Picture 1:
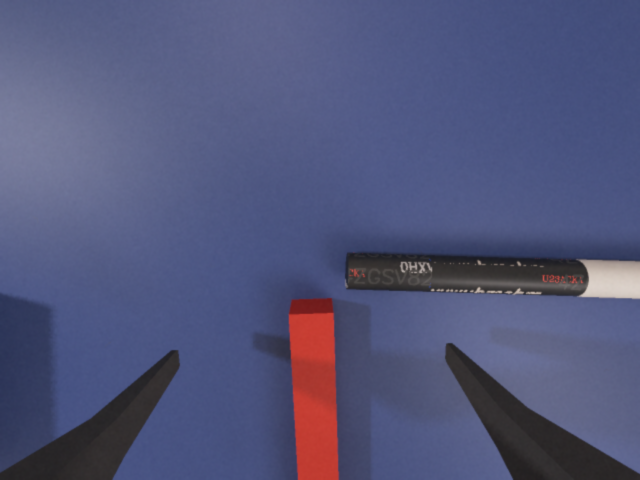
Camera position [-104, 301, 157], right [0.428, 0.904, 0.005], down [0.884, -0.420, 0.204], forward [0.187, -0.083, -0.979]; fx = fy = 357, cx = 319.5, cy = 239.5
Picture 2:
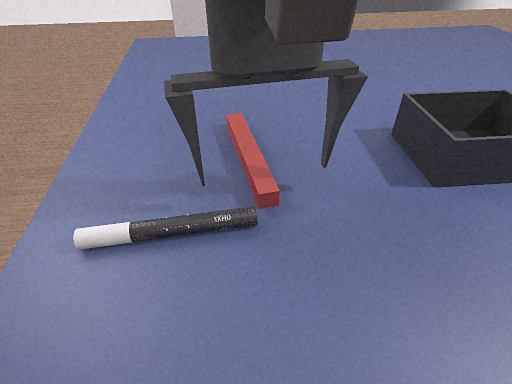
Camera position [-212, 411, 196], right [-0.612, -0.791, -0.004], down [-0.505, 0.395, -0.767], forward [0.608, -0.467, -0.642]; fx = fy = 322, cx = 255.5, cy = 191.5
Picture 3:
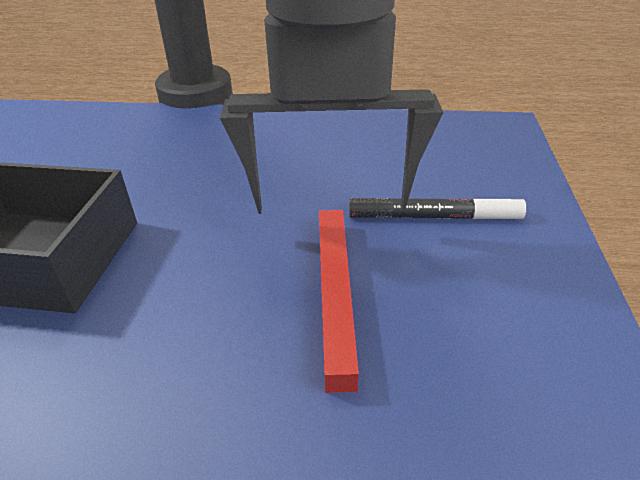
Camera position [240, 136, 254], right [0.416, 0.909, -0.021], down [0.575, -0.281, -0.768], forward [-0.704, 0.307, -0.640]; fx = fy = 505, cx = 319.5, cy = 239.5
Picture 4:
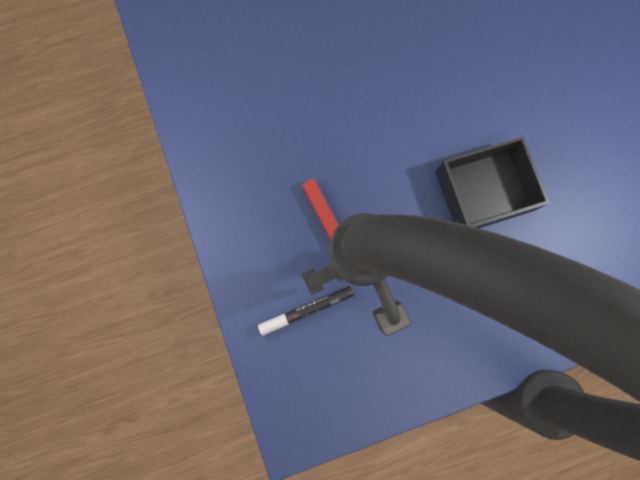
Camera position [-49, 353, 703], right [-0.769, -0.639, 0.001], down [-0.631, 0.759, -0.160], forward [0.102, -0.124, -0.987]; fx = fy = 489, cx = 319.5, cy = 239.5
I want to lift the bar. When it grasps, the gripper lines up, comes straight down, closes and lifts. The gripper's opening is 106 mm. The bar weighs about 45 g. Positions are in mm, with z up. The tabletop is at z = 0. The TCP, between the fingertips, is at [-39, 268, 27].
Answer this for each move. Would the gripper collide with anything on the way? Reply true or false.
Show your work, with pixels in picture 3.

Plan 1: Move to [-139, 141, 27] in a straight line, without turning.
Path of the gripper's tip: [331, 209] to [139, 185]
Height above the table: 27 mm to 27 mm
After 106 mm, a finger hits the tray at [120, 169].
Answer: true
